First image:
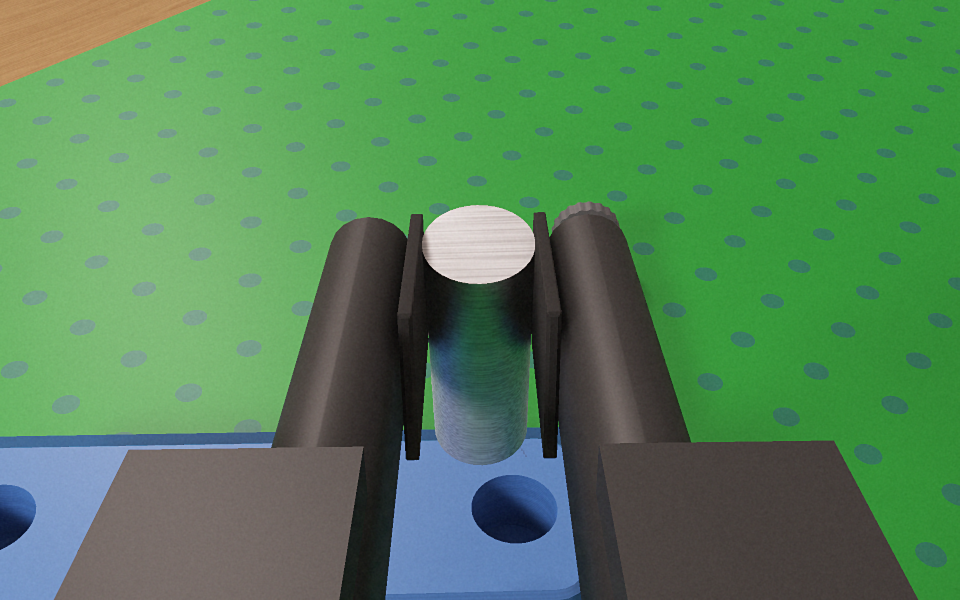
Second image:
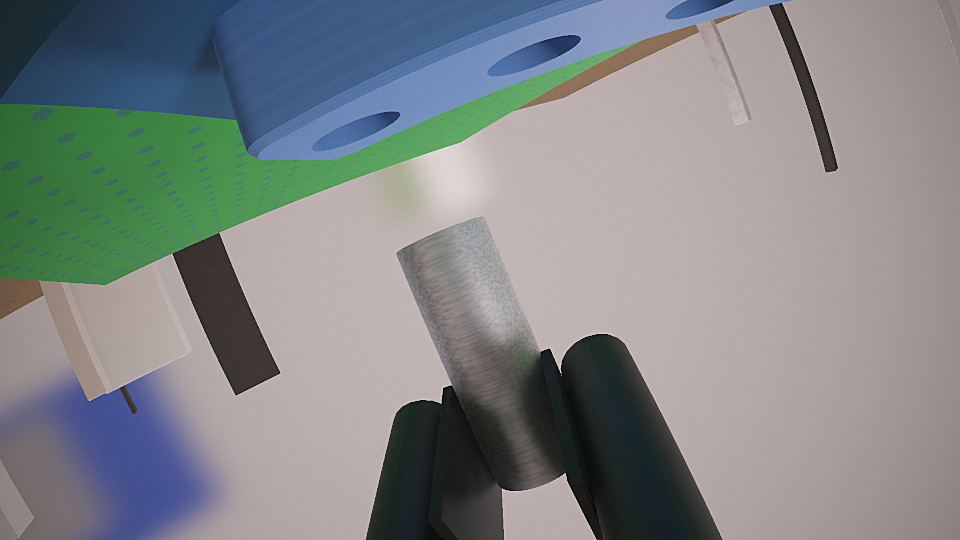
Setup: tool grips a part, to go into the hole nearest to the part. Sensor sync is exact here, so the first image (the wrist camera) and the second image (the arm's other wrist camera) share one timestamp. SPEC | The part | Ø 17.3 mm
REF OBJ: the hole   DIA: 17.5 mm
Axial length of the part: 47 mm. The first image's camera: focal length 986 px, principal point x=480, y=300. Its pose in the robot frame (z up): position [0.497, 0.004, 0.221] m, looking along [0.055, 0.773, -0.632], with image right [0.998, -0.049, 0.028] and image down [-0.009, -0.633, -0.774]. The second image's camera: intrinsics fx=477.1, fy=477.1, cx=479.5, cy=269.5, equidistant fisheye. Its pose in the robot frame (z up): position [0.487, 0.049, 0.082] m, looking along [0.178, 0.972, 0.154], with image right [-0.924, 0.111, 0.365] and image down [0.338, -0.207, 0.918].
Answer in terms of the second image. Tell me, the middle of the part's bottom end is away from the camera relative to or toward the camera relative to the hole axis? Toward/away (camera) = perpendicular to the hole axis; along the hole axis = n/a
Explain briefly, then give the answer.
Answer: The second image: leading end at x=440, y=235, hole at x=355, y=131
The first image: leading end at x=480, y=426, hole at x=514, y=508
Let g be the gap along the axis, d the offset away from the second image's camera, and s the offset to the right in the second image
s ≈ 7.3 mm
In the second image it looks 22.6 mm out along the axis: 0.98 g + 0.21 d - 0.01 s = 22.6
In the first image it looks 14.4 mm out along the axis: 0.63 g + 0.77 d + 0.11 s = 14.4
Solving: g = 23.5 mm, d = -1.5 mm
=> toward

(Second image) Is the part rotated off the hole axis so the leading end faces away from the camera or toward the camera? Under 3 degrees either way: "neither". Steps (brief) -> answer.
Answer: If it were straight, the part would be seen about 93° from end-on
It's seen about 85° from end-on
Its rear end leans 93 - 85 = 8° toward the camera, so its leading end points away from the camera
=> away
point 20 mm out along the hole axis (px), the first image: x=519, y=440
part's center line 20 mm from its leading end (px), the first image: x=480, y=358
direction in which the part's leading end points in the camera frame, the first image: [0.01, 0.68, 0.73]
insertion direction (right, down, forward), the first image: [-0.03, 0.77, 0.63]
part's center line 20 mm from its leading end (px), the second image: x=483, y=337
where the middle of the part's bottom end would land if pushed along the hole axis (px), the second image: x=392, y=115
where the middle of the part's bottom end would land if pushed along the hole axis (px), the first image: x=477, y=506

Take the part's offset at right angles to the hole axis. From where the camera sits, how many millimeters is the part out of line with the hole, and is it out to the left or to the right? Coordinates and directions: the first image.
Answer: 7.4 mm, to the left

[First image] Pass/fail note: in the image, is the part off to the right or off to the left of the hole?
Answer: Off to the left
